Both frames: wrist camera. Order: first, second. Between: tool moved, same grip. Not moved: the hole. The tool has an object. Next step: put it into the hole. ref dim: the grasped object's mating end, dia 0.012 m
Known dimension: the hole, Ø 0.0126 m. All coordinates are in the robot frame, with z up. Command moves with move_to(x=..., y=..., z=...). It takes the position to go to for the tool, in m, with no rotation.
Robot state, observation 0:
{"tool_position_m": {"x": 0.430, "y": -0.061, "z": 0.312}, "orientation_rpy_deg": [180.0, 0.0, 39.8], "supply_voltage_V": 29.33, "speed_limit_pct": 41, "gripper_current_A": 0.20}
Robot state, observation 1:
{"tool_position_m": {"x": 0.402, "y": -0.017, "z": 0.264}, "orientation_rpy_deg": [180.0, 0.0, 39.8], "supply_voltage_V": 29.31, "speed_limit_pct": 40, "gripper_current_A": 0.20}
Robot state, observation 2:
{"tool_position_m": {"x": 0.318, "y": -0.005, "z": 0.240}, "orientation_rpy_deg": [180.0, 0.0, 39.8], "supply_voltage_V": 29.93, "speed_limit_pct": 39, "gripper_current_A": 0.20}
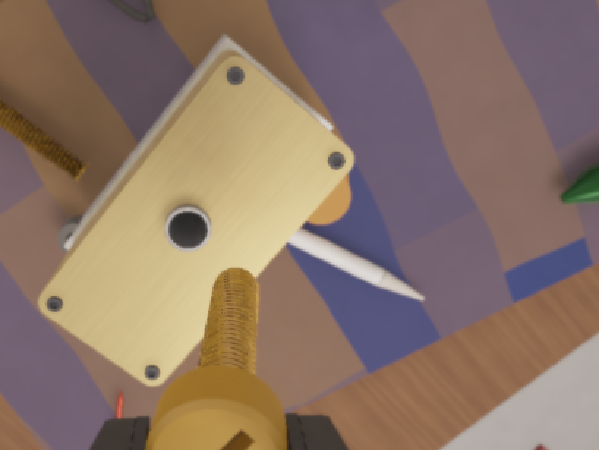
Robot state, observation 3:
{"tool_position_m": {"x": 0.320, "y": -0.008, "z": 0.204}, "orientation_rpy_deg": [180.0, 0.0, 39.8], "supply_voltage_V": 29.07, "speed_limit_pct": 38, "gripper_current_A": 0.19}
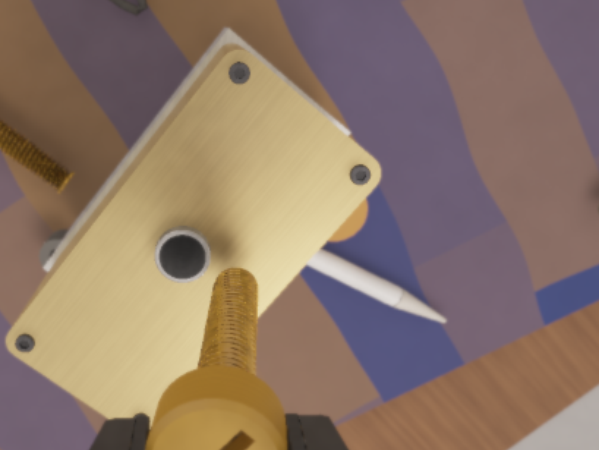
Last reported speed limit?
38%
